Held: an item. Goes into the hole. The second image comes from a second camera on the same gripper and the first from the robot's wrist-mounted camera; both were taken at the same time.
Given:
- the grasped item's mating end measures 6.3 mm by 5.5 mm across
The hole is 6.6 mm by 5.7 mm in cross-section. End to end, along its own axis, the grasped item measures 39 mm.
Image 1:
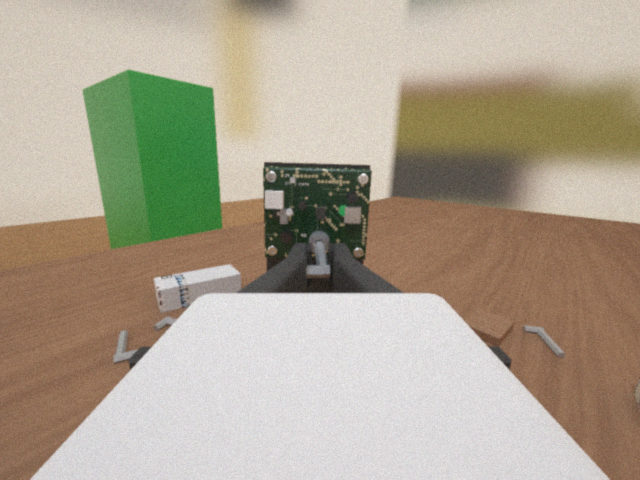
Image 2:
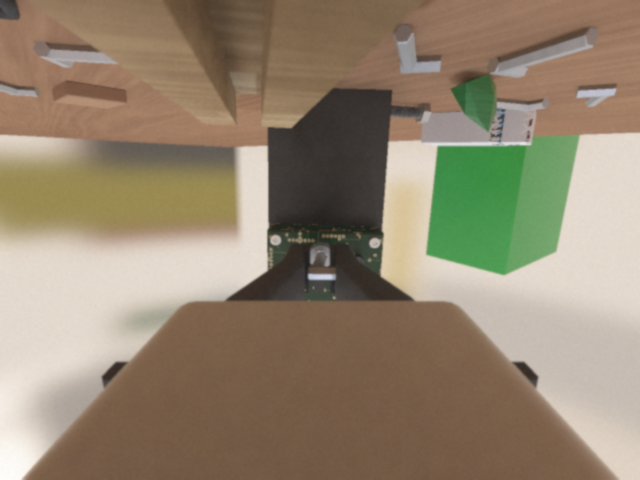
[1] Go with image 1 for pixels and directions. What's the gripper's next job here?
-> Tilt the item's rear end 3° to the left and 6° nearer to the camera, pivoting on its tip. Then push it straight in.
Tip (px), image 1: (319, 245)
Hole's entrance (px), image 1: (319, 244)
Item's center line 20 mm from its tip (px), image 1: (321, 258)
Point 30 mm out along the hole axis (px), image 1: (319, 260)
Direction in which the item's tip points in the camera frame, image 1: [-0.06, -0.37, 0.93]
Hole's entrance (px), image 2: (320, 257)
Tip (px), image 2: (320, 258)
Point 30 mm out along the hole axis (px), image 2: (320, 274)
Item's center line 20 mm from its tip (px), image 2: (318, 265)
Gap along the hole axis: 2.2 mm
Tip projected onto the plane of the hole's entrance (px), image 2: (320, 257)
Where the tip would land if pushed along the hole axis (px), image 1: (319, 244)
